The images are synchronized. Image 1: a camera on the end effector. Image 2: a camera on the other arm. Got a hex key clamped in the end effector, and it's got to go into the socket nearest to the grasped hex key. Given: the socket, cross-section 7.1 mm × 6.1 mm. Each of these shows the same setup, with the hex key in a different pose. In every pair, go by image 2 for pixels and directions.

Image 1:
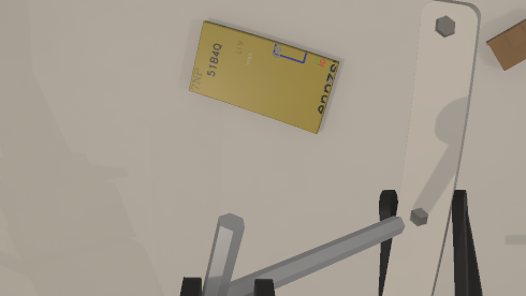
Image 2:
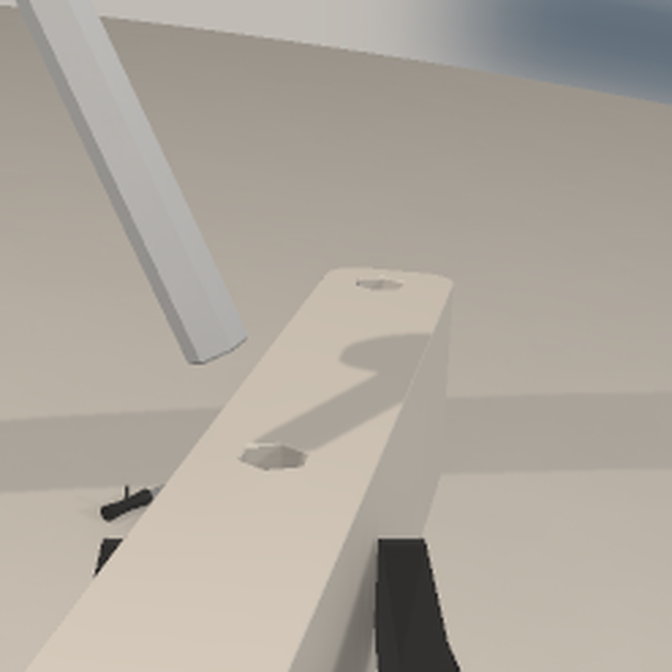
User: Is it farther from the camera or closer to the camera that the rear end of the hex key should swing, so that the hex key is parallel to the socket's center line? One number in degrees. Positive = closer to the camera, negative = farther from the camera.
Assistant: 6
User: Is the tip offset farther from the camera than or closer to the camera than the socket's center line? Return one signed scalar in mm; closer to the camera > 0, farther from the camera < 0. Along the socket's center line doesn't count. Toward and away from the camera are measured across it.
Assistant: -1.5
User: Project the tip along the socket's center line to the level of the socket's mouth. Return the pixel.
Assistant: (218, 449)

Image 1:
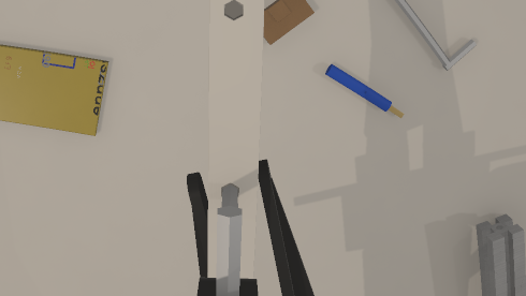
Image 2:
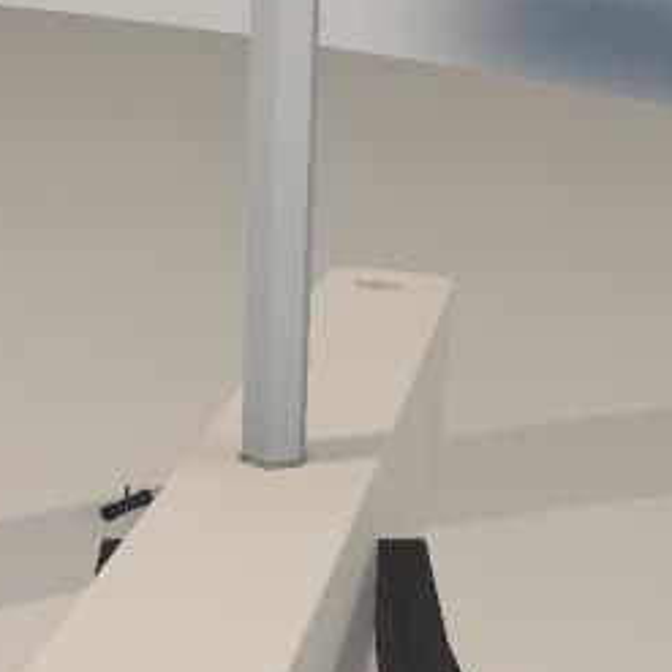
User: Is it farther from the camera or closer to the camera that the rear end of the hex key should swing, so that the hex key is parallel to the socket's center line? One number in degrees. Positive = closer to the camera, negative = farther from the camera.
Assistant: 0
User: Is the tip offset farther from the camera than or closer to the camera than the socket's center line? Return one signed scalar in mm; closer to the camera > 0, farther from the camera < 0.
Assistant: 0.0
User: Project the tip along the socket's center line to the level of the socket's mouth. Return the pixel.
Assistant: (273, 455)
